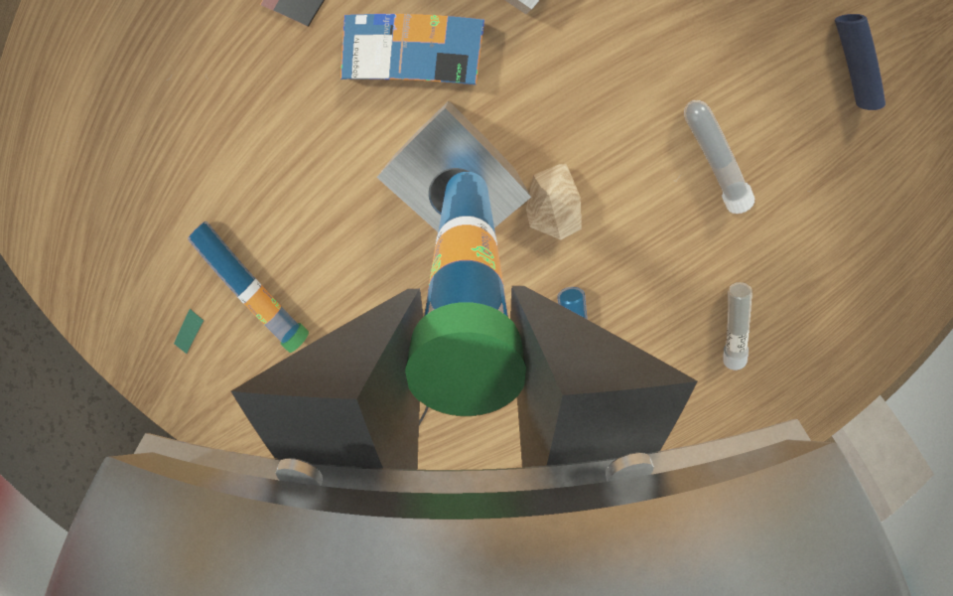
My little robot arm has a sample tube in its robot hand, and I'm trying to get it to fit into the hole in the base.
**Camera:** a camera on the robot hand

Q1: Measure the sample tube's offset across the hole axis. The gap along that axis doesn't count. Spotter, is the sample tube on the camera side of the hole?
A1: Yes
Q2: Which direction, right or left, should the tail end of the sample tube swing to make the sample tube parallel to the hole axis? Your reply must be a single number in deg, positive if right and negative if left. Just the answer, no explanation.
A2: 1
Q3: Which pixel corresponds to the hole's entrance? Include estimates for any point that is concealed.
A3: (455, 194)
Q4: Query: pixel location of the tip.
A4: (466, 191)
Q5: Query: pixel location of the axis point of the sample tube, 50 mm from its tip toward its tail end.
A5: (466, 245)
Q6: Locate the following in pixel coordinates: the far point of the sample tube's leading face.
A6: (467, 208)
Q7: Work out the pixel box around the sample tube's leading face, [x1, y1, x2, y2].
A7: [448, 173, 485, 208]
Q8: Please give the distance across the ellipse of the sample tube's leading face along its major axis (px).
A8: 38 px
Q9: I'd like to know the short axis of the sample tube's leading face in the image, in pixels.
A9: 35 px
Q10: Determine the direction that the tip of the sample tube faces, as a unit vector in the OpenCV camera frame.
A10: [-0.02, -0.56, 0.83]
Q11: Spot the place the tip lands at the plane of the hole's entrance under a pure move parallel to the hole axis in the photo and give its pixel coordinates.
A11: (466, 190)
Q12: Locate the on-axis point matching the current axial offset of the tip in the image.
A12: (455, 194)
